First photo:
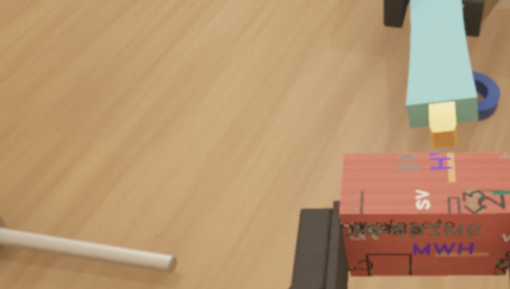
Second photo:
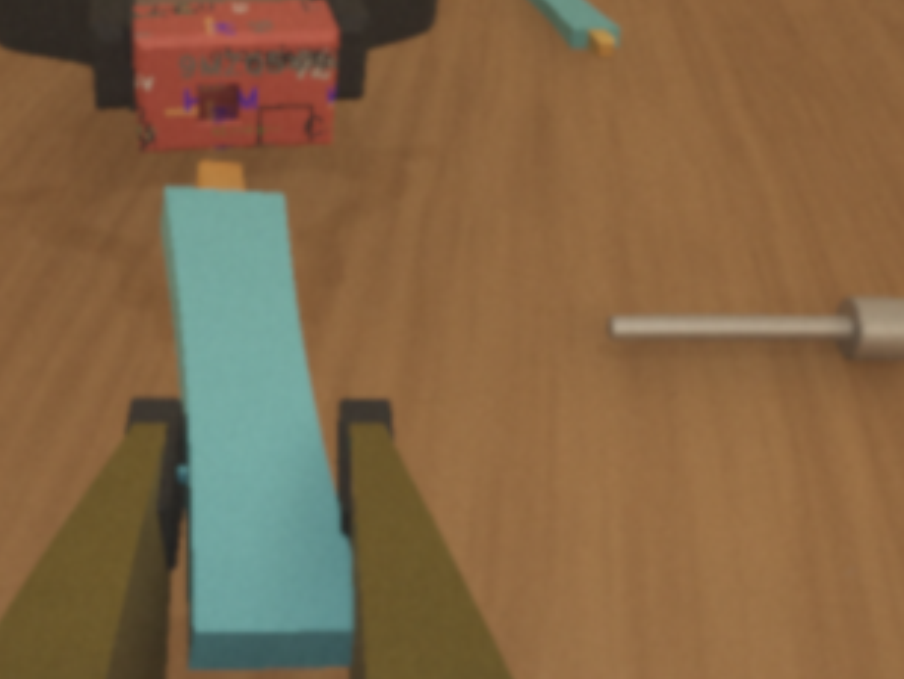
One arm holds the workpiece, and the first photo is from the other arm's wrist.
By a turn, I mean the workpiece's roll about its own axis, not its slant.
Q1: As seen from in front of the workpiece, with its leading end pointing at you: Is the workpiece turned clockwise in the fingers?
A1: No
